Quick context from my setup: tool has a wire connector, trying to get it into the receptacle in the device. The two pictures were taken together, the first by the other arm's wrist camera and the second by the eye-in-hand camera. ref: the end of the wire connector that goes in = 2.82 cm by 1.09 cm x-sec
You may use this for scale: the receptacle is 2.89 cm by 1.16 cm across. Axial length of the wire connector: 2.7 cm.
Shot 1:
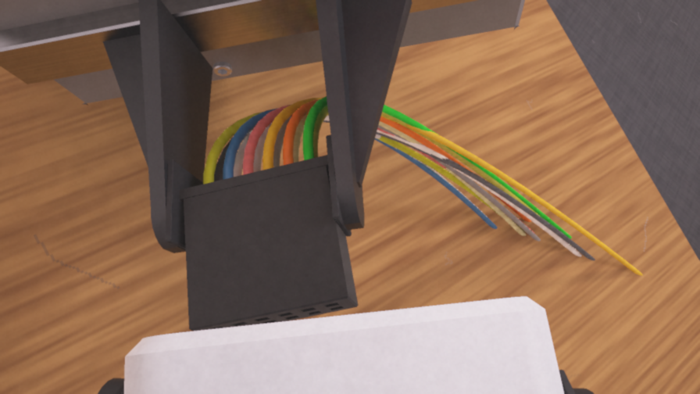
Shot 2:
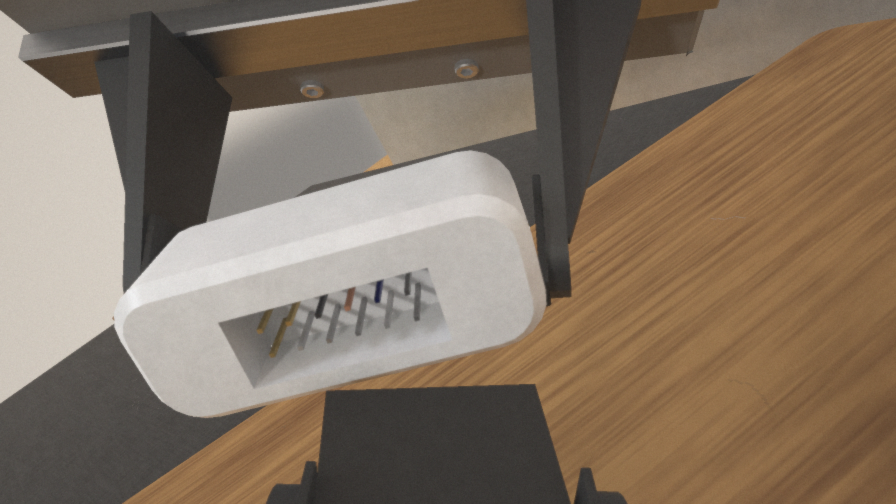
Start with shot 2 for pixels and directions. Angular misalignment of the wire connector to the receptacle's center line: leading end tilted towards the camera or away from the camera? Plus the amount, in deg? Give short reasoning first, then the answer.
Leading end at (431, 414)
10 mm back along its center line: (436, 473)
If it were straight, that would be at (430, 469)
The difference has a component of 4.5 px away from the camera
At about 5.89 px/mm, that's 4.5 / 5.89 = 0.8 mm
Its tail end leans asin(0.8 / 10) = 5° that way, so its leading end points towards the camera
So: towards, 5°
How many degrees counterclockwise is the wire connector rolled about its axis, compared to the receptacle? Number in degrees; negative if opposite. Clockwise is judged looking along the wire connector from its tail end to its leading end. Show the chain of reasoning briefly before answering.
Across its leading end, its midline runs from (328, 418) to (530, 410)
Matched to the receptacle, that would run from (335, 440) to (528, 387)
So it's rolled about 18° clockwise
So: -18
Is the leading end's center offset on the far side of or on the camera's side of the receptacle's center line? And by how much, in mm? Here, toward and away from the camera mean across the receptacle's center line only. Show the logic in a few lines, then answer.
Shot 2: leading end at (431, 414), receptacle at (336, 331)
Shot 1: leading end at (277, 318), receptacle at (337, 320)
Let g be the gap along the axis, d the offset away from shot 2's camera, and s the offset to the right in shot 2
s ≈ 14.0 mm
In shot 2 it looks 8.3 mm out along the axis: 0.57 g + 0.81 d - 0.12 s = 8.3
In shot 1 it looks 1.6 mm out along the axis: 1.0 g - 0.05 d - 0.01 s = 1.6
Solving: g = 2.3 mm, d = 10.7 mm
So: far side, 10.7 mm
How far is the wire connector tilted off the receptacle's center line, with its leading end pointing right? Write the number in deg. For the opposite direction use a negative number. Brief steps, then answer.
Leading end at (431, 414)
10 mm back along its center line: (436, 473)
If it were straight, that would be at (430, 469)
The difference has a component of 6.5 px right
At about 7.94 px/mm, that's 6.5 / 7.94 = 0.8 mm
Its tail end leans asin(0.8 / 10) = 5° that way, so its leading end points left
So: -5
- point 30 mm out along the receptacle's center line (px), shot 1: (318, 138)
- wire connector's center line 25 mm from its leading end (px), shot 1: (263, 192)
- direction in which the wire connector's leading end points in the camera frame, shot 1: [0.17, 0.91, -0.38]
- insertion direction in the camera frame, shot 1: [0.11, 0.95, -0.29]
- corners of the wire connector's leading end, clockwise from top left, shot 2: (326, 388), (534, 382), (525, 437), (330, 445)
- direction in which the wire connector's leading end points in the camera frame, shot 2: [-0.09, -0.52, 0.85]
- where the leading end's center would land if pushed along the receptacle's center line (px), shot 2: (431, 403)
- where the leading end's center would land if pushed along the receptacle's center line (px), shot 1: (278, 331)
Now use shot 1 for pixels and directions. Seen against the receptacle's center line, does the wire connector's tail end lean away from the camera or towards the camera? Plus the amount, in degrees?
away, 6°
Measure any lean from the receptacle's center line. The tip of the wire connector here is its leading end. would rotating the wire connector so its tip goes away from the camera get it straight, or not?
yes
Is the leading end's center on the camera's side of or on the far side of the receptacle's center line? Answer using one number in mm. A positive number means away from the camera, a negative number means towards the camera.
14.8
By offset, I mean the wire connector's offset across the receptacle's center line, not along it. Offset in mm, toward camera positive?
-14.8 mm
